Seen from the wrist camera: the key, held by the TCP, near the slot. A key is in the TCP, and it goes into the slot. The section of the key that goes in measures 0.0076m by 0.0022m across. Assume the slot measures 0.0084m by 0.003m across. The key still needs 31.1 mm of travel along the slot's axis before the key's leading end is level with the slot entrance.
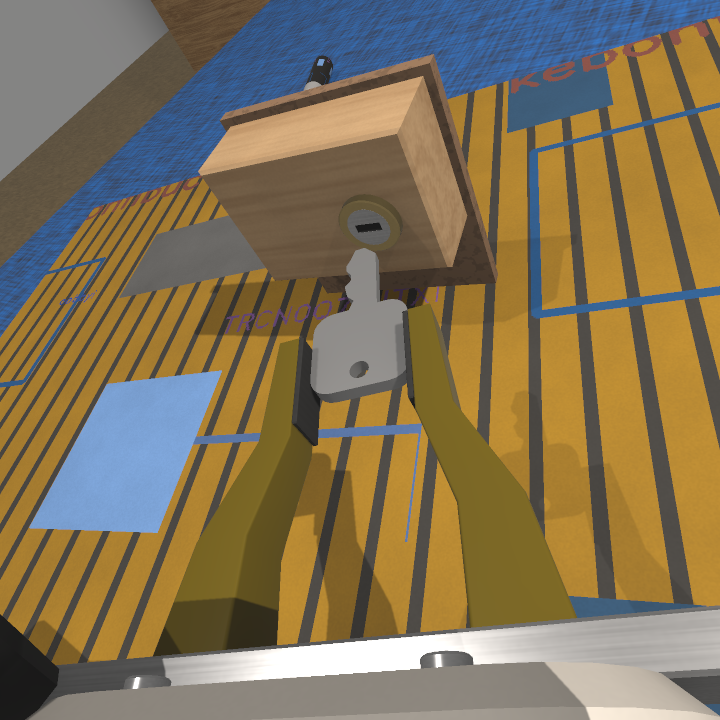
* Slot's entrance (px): (368, 227)
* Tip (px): (361, 252)
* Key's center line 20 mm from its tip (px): (361, 314)
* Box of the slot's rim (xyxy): [354, 222, 382, 232]
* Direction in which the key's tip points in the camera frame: [0.00, -0.78, 0.63]
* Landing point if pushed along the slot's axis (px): (396, 170)

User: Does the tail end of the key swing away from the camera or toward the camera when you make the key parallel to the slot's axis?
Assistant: Away

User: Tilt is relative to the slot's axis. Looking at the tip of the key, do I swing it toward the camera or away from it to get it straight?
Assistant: Toward

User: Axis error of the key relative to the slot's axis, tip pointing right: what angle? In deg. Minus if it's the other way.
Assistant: -15

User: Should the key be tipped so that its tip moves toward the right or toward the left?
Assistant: Its tip should move toward the right.

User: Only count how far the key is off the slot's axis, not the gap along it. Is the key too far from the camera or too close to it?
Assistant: Too close to the camera, by 23 mm.
